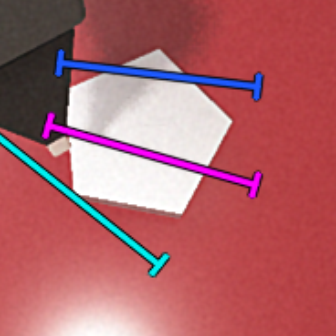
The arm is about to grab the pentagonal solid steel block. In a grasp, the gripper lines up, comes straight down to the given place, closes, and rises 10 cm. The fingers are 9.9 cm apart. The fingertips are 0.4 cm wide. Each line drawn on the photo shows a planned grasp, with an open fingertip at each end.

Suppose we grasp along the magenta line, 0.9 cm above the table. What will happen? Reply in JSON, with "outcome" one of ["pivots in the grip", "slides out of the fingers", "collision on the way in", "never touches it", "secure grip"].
{"outcome": "secure grip"}
